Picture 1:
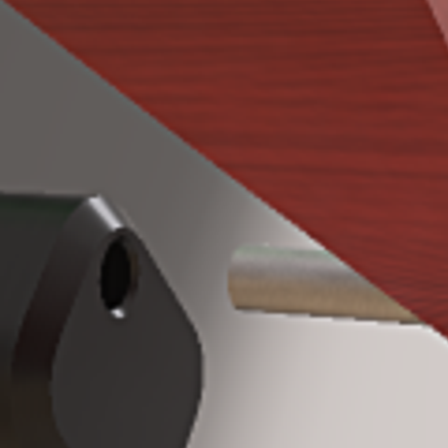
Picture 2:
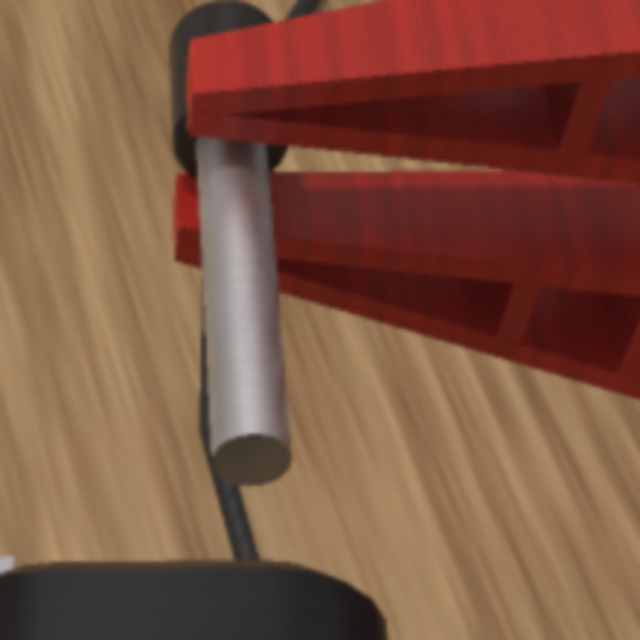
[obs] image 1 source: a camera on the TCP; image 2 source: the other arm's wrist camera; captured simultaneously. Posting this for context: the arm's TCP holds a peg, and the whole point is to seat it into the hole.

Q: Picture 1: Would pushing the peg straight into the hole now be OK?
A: Not yet. Shift the peg 0.06 cm down in the image and 0.18 cm towards the camera. Then guide it straight in.
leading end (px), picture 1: (242, 277)
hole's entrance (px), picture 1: (119, 276)
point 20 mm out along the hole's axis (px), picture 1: (335, 291)
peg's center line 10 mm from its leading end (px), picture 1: (352, 285)
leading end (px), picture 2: (252, 460)
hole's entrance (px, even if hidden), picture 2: (276, 601)
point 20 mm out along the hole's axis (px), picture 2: (260, 375)
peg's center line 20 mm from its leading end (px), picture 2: (238, 255)
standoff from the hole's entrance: 1.08 cm
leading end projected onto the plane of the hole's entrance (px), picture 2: (260, 588)
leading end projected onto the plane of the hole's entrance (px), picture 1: (130, 269)
